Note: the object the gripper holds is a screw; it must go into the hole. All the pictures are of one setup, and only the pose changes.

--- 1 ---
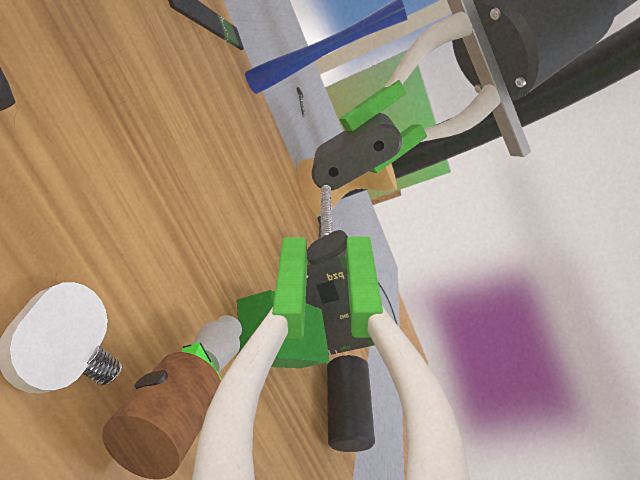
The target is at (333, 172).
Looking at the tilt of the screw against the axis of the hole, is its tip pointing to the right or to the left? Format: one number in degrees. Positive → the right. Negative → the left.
-2.0
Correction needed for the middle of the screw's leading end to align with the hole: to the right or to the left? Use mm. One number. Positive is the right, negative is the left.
3
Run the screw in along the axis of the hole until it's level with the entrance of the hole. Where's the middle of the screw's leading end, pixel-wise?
(327, 172)
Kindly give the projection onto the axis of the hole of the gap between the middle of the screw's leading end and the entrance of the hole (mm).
23

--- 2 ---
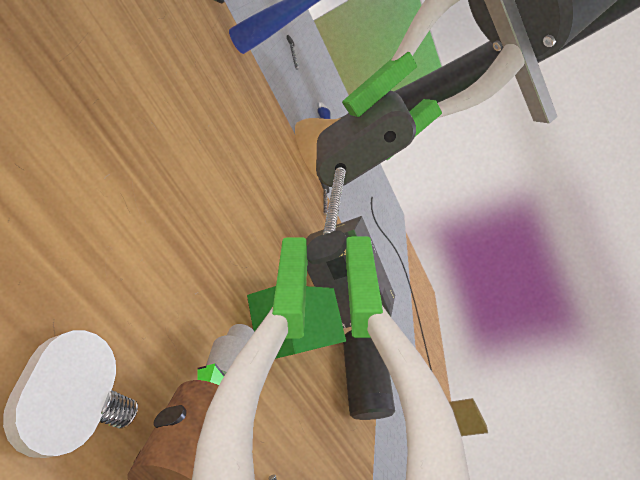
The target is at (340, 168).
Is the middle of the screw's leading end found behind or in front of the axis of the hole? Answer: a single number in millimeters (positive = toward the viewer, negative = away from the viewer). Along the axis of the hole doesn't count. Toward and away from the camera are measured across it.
3
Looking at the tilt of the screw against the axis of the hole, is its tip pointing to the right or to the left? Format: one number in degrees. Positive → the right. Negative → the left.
9.7
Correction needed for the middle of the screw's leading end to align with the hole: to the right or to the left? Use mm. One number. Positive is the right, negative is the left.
0
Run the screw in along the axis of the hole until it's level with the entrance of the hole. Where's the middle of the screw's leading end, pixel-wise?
(339, 162)
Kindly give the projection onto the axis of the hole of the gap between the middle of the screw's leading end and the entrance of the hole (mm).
8

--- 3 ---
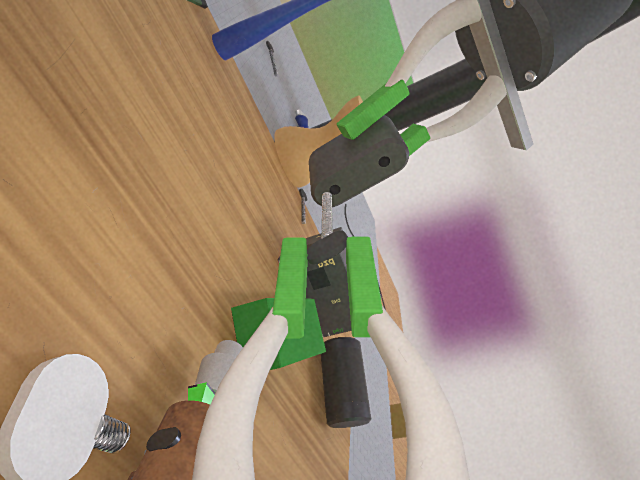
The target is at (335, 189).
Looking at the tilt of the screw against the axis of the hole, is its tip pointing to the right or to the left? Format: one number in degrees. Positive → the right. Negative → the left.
3.1
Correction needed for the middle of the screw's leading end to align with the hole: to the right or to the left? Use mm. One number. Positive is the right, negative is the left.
4
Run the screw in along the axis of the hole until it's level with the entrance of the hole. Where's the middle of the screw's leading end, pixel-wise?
(326, 190)
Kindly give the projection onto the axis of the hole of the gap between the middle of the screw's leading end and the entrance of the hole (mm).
5

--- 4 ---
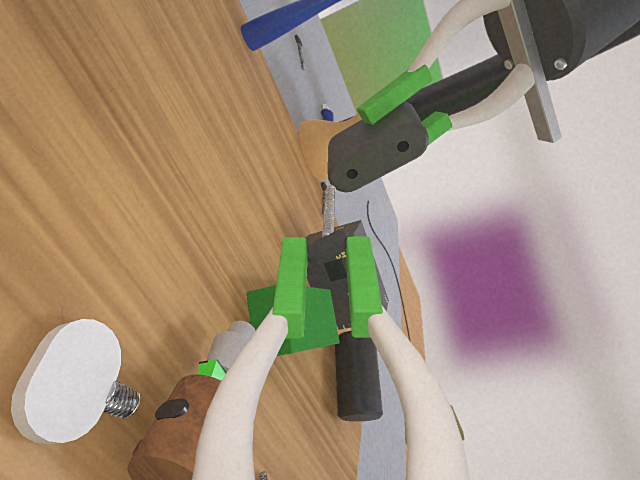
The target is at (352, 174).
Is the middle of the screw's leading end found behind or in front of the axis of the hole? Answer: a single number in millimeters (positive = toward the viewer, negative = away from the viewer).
-2
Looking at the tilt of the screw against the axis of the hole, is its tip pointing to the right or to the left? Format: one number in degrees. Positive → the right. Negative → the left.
2.2
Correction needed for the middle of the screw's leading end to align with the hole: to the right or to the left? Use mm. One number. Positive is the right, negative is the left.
9
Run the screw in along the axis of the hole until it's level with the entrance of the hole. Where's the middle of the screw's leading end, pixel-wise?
(330, 179)
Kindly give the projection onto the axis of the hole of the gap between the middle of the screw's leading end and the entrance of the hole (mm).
8

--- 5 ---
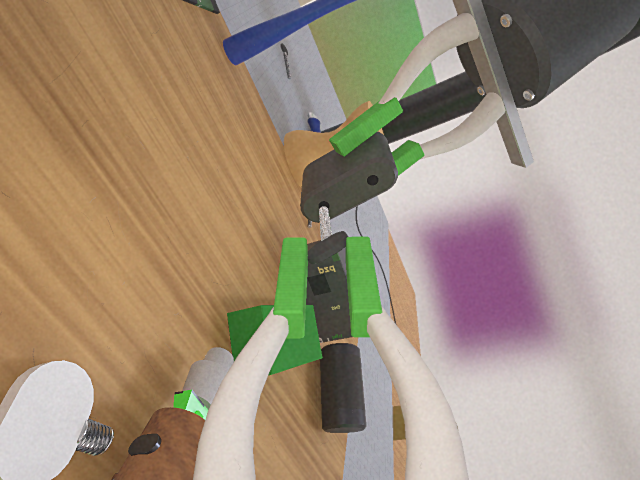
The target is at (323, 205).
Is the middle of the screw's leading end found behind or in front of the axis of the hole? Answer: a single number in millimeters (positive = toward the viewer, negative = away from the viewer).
0
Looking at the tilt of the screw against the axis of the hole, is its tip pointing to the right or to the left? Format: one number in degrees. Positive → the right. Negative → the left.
-1.7
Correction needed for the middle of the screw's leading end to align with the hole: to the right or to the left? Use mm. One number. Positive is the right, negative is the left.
0
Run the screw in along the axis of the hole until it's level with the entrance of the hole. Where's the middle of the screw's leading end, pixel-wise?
(323, 205)
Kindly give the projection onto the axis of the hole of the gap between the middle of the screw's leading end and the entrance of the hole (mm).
4
